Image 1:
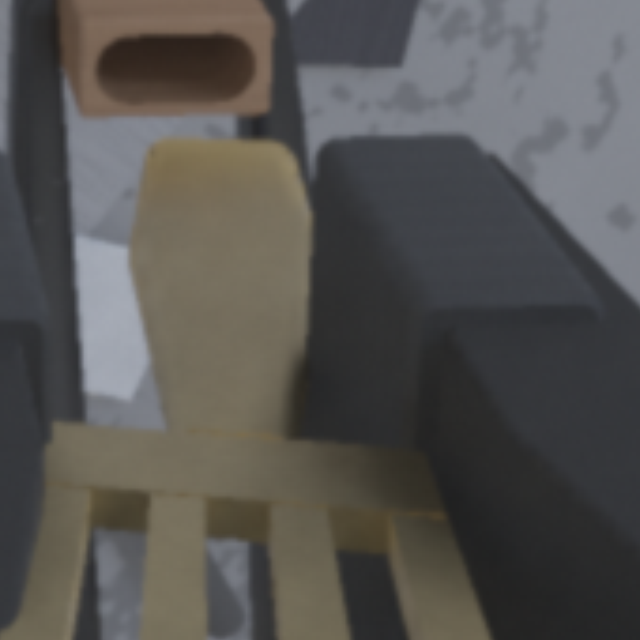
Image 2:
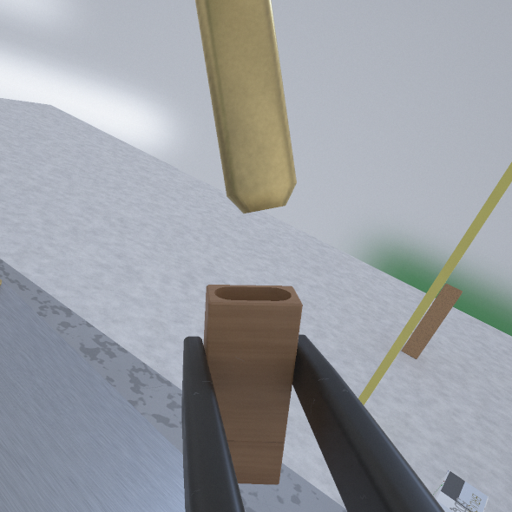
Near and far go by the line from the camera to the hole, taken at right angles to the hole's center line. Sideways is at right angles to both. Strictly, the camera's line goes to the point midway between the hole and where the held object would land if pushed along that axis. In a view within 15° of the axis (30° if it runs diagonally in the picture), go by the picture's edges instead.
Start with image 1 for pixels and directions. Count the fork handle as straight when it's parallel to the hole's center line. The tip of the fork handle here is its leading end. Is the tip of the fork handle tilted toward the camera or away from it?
away
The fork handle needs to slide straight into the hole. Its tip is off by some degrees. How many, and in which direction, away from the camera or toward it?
19 degrees, away from the camera.
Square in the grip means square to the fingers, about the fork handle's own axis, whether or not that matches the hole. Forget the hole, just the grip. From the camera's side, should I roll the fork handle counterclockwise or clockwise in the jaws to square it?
counterclockwise
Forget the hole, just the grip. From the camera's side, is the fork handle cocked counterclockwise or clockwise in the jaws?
clockwise
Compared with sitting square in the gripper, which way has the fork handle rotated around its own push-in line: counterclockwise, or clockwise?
It has rotated clockwise, by 3 degrees.
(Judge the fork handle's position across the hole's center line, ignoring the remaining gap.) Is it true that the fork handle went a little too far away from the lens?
Yes
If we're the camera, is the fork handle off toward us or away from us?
away from us
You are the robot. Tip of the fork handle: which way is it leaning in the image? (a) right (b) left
a
